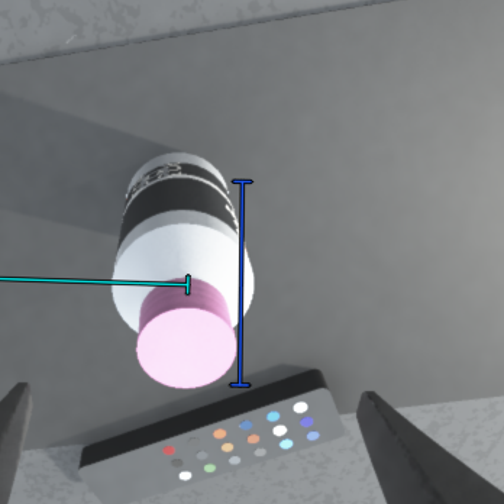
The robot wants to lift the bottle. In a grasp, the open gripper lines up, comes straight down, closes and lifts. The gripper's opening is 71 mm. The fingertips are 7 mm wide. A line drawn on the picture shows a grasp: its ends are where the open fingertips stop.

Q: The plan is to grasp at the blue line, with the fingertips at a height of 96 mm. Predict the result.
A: It slips out as the fingers close.
